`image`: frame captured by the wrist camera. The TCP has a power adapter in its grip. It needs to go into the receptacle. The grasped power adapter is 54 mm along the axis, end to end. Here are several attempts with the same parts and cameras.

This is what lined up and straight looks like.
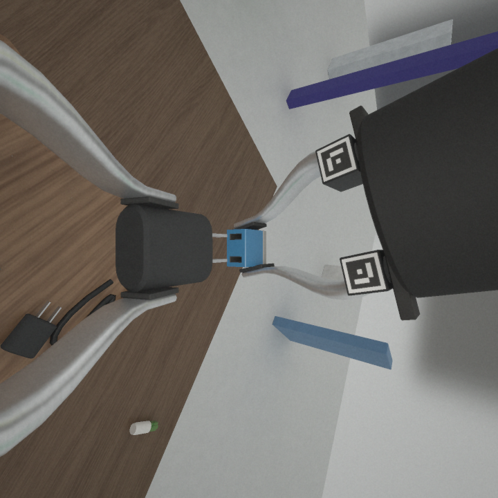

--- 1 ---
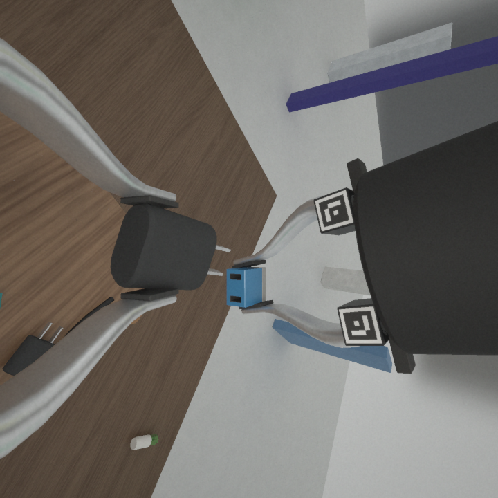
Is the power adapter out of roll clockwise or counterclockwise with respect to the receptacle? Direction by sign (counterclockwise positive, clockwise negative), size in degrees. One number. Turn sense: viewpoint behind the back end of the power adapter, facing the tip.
-16
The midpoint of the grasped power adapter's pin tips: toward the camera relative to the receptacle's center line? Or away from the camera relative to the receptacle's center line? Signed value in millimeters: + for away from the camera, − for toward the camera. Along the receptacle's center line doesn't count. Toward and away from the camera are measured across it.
-4.4
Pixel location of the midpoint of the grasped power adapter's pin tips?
(222, 261)
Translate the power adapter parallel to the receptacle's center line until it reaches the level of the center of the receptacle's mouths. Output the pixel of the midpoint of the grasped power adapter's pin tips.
(238, 260)
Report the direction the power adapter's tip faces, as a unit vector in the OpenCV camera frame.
[0.54, 0.15, 0.83]
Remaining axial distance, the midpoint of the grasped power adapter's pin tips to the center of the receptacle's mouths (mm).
13.9 mm

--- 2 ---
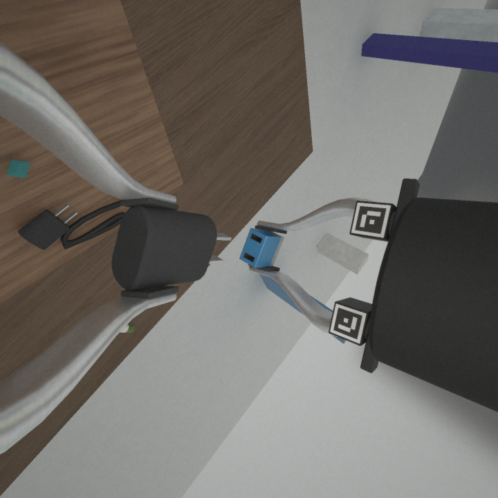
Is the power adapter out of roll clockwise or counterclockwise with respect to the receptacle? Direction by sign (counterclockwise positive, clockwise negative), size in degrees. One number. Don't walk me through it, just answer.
0
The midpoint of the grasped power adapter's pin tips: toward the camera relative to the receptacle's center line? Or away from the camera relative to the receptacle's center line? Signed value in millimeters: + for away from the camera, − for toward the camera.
-0.2
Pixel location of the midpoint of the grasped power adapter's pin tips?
(223, 247)
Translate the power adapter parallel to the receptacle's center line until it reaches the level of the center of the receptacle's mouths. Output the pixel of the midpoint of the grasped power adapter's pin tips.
(252, 248)
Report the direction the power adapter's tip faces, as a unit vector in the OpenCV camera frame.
[0.55, -0.01, 0.83]
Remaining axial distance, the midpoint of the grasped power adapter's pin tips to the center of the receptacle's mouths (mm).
28.6 mm

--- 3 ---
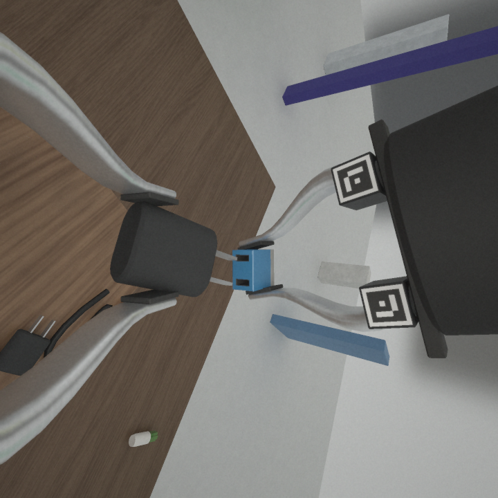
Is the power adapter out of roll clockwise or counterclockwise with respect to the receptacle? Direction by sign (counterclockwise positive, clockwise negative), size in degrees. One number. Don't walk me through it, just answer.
0
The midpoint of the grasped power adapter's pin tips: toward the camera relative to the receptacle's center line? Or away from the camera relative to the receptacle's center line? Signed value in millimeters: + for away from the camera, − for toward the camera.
2.3
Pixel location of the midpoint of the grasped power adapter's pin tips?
(231, 271)
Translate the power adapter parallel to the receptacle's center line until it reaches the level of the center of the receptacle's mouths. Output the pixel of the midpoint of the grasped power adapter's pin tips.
(238, 270)
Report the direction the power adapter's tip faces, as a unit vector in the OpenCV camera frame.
[0.68, 0.28, 0.68]
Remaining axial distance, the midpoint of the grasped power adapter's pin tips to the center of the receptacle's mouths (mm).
6.8 mm

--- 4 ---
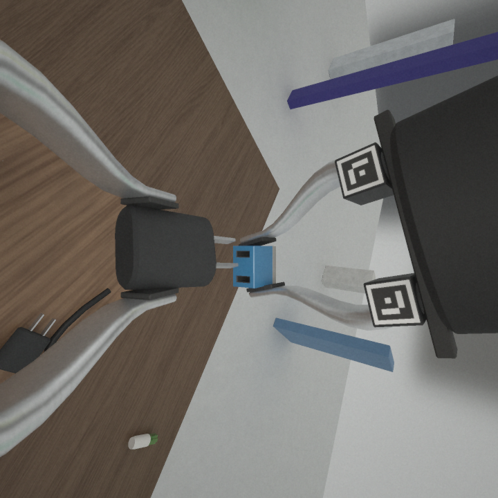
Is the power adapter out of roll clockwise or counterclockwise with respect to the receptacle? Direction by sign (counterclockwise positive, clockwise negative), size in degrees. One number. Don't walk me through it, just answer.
13
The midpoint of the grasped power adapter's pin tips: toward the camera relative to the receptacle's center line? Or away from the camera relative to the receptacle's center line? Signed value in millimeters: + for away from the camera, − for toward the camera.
3.7
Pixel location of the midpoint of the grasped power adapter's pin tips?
(233, 253)
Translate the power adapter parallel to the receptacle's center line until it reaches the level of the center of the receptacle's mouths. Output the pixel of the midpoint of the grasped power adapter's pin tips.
(236, 253)
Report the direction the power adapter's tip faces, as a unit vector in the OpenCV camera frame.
[0.70, 0.06, 0.71]
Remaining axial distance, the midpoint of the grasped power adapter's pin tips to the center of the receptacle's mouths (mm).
2.5 mm

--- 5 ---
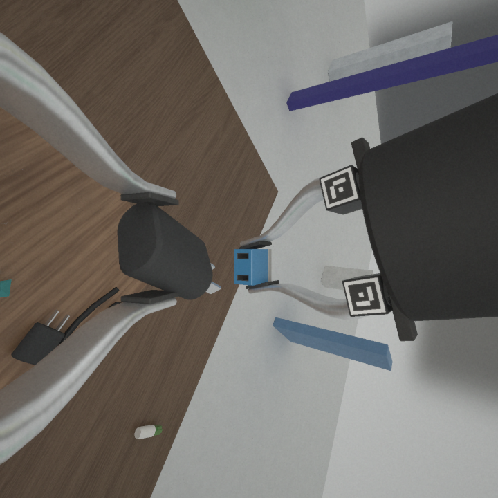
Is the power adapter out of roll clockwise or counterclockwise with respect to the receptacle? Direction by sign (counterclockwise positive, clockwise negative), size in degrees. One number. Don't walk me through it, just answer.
32
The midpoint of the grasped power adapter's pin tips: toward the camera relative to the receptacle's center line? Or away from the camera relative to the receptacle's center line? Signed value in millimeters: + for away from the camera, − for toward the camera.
3.6
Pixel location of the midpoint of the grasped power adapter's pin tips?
(213, 279)
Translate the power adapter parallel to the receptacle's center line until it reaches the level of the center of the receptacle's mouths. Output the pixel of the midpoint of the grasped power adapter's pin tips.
(238, 275)
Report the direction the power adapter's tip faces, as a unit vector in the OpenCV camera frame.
[0.41, 0.40, 0.82]
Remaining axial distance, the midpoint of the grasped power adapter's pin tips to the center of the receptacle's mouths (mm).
23.0 mm

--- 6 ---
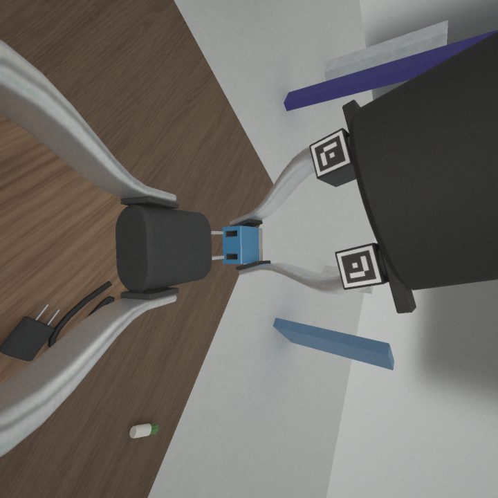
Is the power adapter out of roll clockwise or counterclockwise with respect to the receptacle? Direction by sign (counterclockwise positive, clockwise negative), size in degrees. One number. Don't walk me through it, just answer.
-1
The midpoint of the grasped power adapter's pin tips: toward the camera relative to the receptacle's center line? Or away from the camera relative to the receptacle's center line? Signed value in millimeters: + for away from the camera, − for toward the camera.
0.6
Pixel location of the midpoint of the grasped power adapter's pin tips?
(219, 245)
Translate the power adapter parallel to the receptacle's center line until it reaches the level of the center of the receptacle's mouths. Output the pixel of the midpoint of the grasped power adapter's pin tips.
(230, 245)
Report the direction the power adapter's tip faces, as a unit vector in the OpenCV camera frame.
[0.49, -0.04, 0.87]
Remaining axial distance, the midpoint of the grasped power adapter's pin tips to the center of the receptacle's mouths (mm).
9.9 mm

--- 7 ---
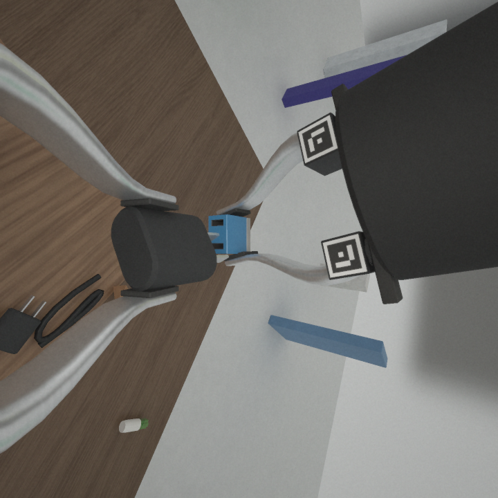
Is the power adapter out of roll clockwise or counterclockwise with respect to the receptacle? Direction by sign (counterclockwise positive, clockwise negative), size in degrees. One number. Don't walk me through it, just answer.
27
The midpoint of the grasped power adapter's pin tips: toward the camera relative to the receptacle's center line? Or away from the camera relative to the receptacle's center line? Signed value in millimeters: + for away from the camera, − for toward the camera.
-4.1
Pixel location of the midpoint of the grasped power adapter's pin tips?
(219, 247)
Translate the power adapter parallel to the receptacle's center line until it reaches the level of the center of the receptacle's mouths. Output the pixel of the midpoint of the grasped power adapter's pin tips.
(222, 247)
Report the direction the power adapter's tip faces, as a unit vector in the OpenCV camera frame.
[0.50, -0.01, 0.87]
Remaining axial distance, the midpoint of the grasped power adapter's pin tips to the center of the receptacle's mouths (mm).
2.5 mm
